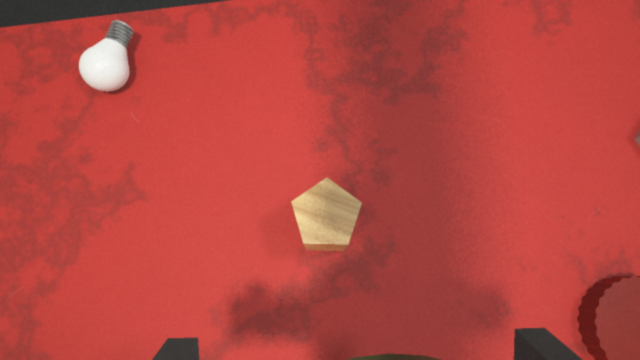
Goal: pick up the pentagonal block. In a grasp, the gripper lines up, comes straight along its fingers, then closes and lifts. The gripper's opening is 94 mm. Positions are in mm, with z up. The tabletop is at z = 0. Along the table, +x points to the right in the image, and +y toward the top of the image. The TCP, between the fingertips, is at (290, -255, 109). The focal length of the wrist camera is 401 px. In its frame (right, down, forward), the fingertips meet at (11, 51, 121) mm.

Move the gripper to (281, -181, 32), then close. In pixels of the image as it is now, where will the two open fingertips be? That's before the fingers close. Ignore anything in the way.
(235, 177) and (412, 172)

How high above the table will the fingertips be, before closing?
32 mm

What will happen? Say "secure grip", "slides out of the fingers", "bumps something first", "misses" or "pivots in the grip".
slides out of the fingers

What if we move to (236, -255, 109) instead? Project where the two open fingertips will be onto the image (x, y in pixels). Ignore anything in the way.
(19, 354) and (331, 345)

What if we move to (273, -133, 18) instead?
(230, 104) and (388, 100)

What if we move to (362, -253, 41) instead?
(398, 322) and (600, 316)
